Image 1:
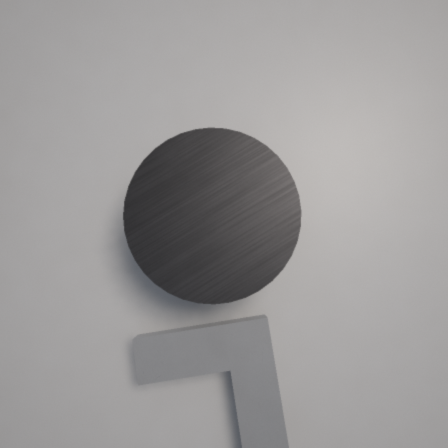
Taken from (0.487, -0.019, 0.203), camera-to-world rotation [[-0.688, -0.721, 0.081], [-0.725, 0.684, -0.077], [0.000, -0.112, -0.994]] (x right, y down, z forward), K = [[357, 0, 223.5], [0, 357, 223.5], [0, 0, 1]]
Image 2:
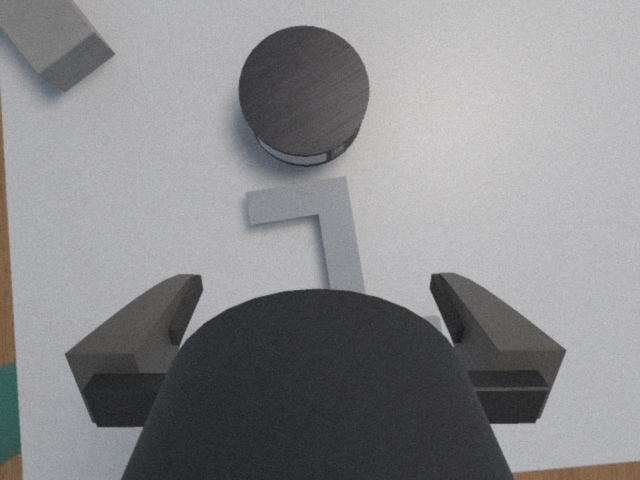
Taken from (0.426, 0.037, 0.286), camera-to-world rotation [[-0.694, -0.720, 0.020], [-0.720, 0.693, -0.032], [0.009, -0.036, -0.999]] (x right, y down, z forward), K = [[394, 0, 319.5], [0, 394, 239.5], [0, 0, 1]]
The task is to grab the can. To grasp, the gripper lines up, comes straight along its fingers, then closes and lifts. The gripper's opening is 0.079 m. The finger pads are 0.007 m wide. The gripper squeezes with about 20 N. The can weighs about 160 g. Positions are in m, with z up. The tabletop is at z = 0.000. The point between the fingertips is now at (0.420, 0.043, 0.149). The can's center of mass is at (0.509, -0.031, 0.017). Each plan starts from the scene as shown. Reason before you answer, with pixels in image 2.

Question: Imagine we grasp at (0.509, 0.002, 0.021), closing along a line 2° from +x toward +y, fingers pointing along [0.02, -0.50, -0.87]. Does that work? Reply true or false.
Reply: Open fingertips: (227, 92) and (311, 171)
Their height above the table: 0.021 m
Way in: clear.
The fingers overlap it by 0.017 m from their tips.
They meet a corner or a slope.
That's too steep for friction to hold.
Answer: false

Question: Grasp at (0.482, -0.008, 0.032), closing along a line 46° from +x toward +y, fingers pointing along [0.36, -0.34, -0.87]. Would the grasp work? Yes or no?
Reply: Open fingertips: (246, 145) and (367, 145)
Their height above the table: 0.032 m
Way in: clear.
The fingers overlap it by 0.005 m from their tips.
They meet a corner or a slope.
That's too steep for friction to hold.
Answer: No

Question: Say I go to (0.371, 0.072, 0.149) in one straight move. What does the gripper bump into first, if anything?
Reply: Path of the gripper's tip: (316, 281) to (355, 441)
Height above the table: 0.149 m to 0.149 m
Nothing is in the way.
Answer: Nothing
